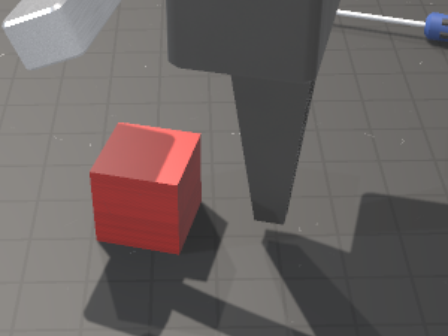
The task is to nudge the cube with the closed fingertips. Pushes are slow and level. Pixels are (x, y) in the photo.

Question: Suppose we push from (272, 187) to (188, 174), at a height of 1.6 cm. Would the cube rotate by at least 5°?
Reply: Yes

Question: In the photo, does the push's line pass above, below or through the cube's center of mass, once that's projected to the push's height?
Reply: Above it

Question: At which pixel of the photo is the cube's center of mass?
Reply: (148, 187)
